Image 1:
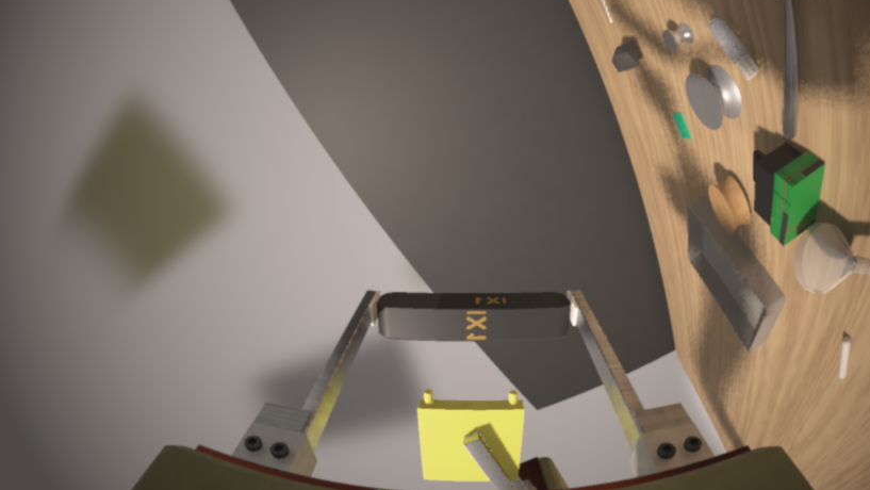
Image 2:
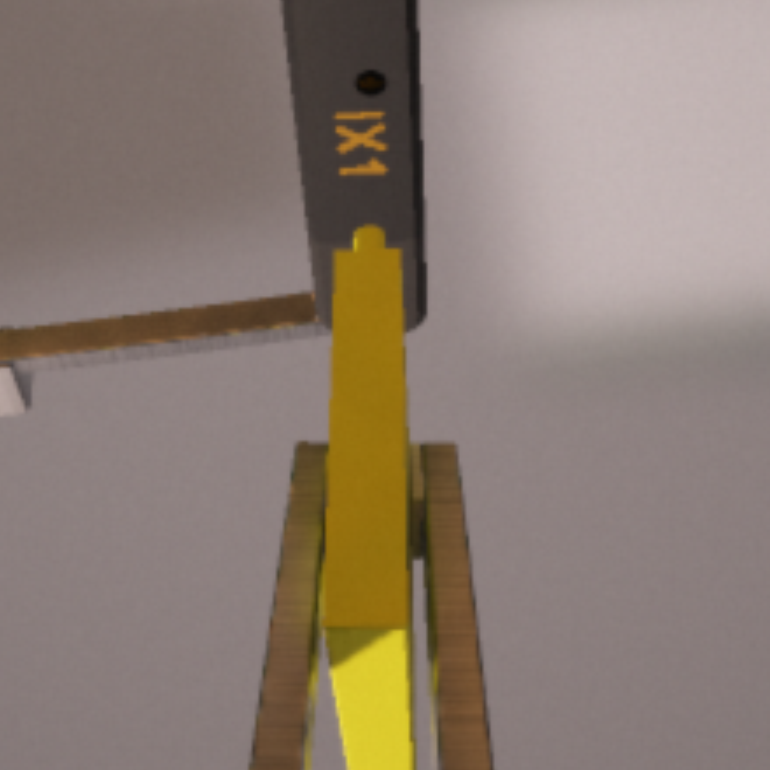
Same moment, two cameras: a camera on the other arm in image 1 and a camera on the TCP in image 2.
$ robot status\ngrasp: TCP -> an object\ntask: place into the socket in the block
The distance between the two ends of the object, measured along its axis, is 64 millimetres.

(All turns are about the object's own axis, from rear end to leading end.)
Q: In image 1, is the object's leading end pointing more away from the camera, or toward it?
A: toward
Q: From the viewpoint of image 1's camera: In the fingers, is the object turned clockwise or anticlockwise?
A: clockwise
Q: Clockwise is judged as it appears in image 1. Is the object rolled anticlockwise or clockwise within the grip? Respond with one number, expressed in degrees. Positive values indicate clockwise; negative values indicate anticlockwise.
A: 3
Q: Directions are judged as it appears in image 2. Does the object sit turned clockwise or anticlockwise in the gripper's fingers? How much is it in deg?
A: anticlockwise, 3°
